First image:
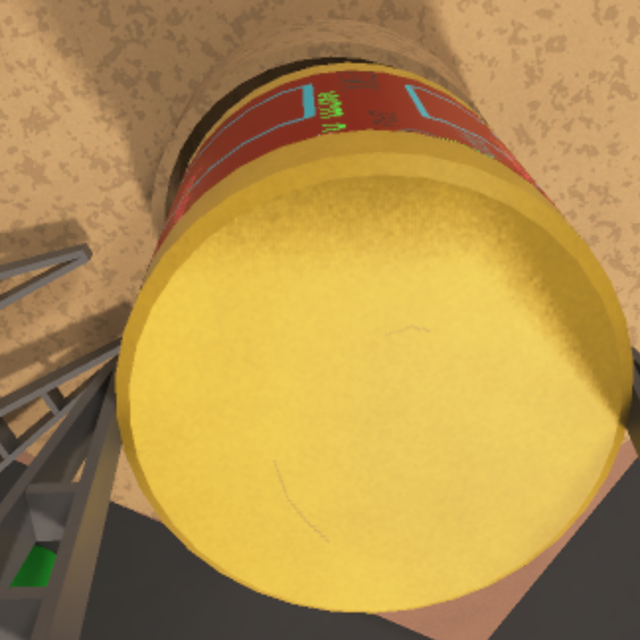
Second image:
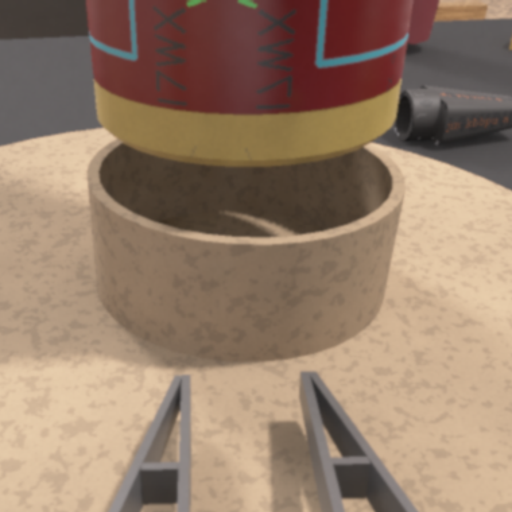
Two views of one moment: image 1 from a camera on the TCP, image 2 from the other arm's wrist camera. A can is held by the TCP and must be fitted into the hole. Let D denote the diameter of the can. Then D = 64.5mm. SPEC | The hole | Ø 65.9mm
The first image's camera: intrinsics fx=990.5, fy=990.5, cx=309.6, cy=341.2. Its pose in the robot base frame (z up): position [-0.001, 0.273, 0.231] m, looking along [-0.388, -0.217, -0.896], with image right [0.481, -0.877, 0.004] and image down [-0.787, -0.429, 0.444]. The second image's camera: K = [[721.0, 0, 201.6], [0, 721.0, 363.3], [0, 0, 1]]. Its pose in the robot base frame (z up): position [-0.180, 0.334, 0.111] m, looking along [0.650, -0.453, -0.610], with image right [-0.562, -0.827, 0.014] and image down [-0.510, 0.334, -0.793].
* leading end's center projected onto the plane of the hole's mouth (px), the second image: (242, 163)
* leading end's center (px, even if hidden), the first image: (347, 239)
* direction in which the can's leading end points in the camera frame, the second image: [0.01, 0.81, 0.59]
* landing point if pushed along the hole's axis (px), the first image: (345, 219)
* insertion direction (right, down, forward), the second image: [-0.01, 0.79, 0.61]
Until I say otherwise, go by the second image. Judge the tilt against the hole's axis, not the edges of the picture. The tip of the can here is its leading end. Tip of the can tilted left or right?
Right
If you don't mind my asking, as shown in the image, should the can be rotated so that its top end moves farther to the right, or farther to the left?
Its top end should move 2° farther to the right.
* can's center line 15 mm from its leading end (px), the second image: (246, 43)
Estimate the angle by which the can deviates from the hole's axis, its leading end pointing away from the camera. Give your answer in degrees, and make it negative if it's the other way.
-1
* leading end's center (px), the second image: (244, 116)
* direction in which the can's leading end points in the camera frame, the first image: [-0.02, -0.41, 0.91]
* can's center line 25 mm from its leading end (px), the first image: (355, 288)
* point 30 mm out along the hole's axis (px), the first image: (336, 289)
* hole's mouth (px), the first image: (332, 228)
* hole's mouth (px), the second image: (245, 169)
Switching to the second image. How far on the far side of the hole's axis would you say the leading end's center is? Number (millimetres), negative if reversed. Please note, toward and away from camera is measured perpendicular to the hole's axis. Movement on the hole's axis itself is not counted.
3.1
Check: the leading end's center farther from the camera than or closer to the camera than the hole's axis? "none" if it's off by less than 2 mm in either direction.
farther
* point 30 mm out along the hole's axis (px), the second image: (252, 26)
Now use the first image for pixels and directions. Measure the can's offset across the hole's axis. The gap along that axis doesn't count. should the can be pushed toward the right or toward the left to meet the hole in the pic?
toward the left
